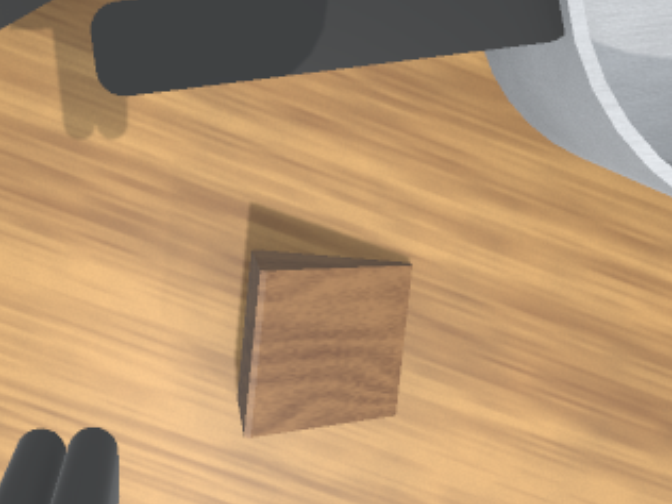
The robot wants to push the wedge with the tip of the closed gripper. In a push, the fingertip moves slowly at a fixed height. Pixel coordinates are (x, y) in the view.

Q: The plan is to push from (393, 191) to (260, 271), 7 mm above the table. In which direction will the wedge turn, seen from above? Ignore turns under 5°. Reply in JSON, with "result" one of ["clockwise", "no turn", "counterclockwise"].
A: {"result": "counterclockwise"}

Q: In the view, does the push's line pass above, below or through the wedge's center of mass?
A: Above it

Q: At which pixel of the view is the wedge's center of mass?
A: (307, 339)
